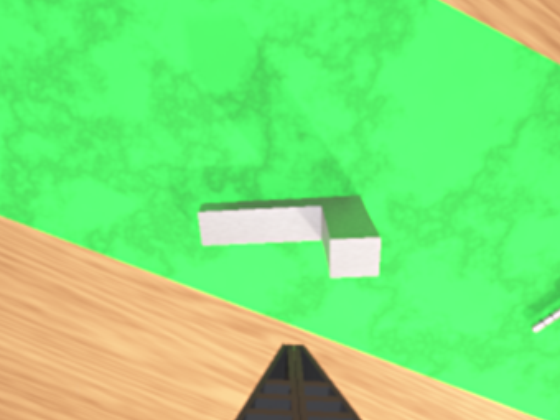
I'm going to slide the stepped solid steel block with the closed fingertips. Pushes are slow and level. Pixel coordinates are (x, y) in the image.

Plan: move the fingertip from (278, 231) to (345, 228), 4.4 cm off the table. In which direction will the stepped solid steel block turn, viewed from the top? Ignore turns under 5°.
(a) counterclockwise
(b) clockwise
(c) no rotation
b
